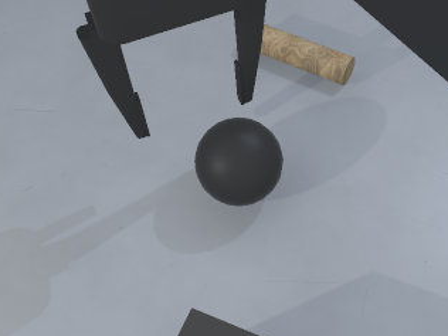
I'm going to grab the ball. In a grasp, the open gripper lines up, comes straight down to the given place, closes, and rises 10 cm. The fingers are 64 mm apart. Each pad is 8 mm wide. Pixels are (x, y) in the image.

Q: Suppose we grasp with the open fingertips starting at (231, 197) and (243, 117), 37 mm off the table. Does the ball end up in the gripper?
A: Yes
